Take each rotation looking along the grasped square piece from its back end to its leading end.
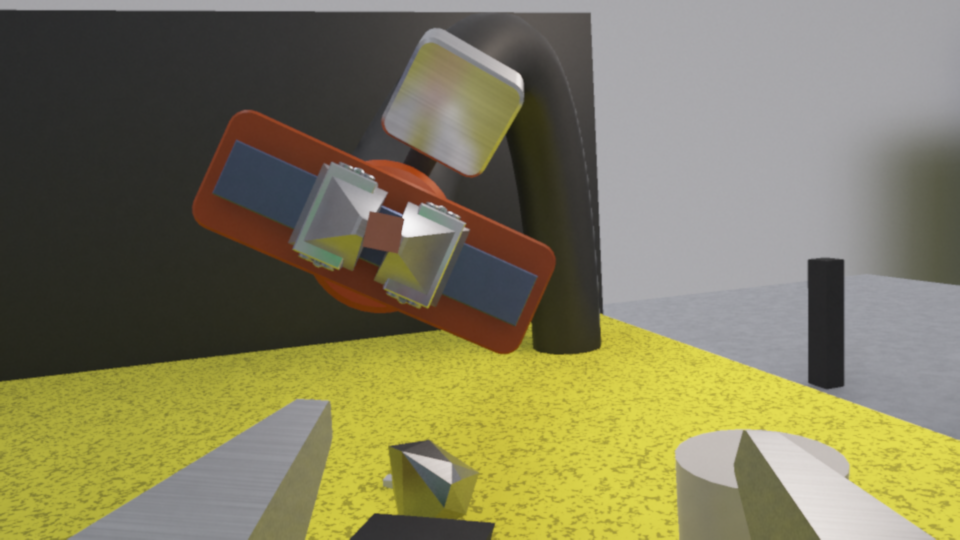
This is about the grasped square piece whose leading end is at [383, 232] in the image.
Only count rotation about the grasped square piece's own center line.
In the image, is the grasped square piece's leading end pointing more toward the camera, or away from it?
toward

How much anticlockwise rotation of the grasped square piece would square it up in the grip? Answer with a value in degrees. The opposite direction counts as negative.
12

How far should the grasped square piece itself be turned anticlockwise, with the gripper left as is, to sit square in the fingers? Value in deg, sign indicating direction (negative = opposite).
12
